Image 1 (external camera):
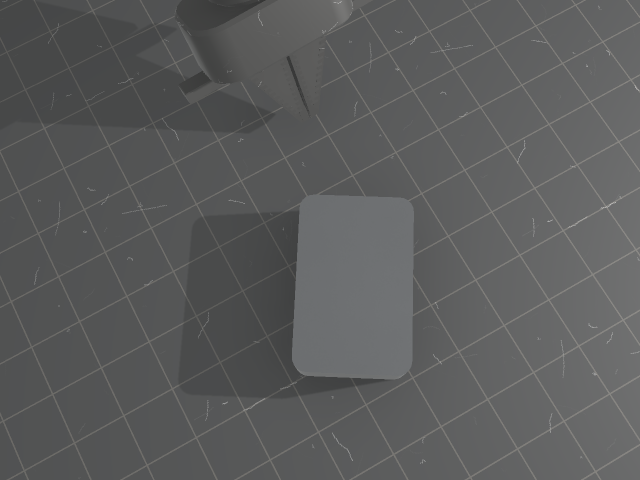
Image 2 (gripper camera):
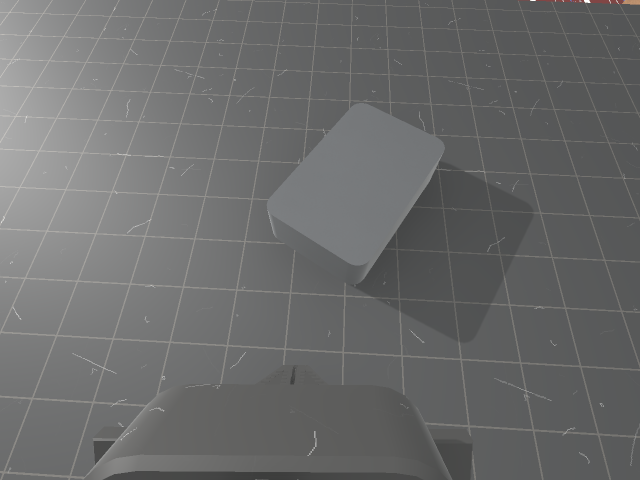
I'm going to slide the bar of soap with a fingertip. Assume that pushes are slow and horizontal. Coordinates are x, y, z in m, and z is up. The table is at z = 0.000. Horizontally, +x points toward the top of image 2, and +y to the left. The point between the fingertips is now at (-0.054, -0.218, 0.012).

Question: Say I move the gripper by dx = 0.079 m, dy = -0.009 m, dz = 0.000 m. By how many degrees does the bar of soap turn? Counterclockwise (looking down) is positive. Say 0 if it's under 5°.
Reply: -11
